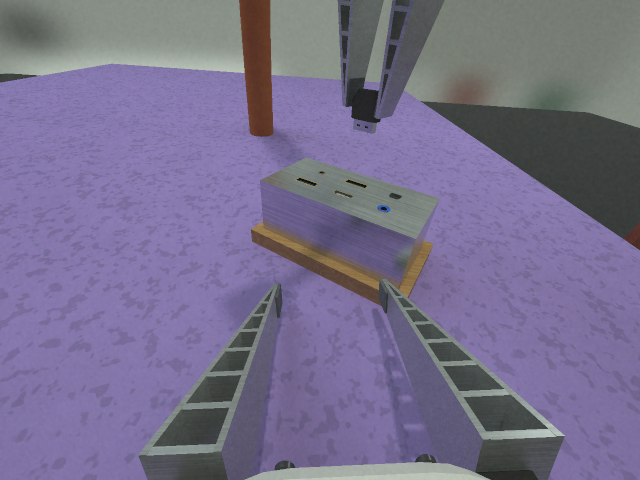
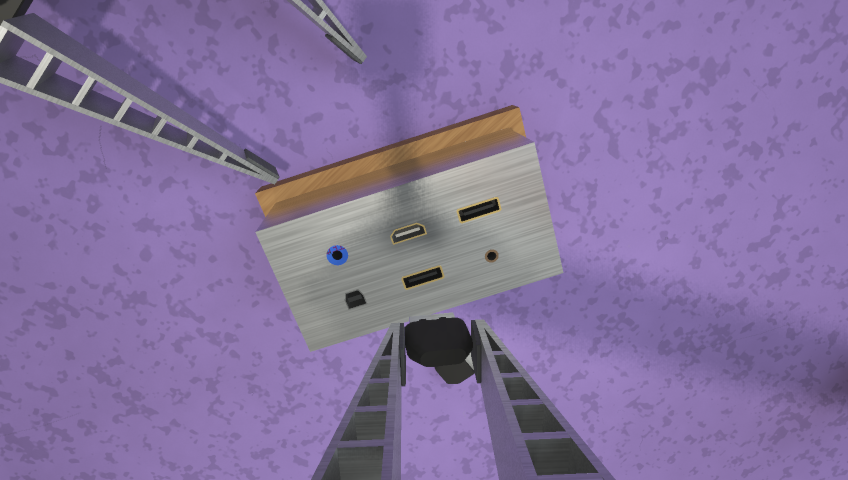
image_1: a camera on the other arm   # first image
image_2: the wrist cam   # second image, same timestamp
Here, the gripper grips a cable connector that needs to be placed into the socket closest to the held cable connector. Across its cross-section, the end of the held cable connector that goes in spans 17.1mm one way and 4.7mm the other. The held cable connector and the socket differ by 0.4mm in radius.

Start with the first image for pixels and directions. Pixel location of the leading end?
(363,131)

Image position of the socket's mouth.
(356,183)

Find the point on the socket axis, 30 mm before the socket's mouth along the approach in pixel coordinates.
(362,147)

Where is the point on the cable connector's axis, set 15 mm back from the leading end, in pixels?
(366,108)

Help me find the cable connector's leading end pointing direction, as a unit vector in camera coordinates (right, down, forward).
[-0.03, 0.82, 0.57]

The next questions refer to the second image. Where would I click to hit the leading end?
(431,319)

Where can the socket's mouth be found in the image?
(422,277)

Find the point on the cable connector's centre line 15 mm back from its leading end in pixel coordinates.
(437,340)

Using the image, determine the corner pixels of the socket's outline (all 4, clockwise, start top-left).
(402,278), (439,266), (442,276), (406,288)

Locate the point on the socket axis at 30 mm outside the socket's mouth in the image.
(429,307)

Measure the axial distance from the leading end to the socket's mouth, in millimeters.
42

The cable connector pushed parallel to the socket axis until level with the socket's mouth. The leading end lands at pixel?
(422,275)

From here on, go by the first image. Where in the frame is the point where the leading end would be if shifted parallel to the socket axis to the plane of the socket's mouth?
(355,184)

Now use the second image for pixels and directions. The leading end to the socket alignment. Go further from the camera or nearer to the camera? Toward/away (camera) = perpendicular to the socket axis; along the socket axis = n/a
Further

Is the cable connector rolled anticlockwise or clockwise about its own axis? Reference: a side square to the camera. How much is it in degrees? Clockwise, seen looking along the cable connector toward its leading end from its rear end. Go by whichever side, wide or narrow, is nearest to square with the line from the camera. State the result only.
14° clockwise

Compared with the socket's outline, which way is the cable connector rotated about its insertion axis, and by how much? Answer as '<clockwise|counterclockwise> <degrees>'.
clockwise 15

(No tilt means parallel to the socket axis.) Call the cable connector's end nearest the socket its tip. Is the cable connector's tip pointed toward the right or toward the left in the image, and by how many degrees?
Toward the left, 3°

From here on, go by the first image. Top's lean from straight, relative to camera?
3° away from the camera.

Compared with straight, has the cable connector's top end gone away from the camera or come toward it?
Away
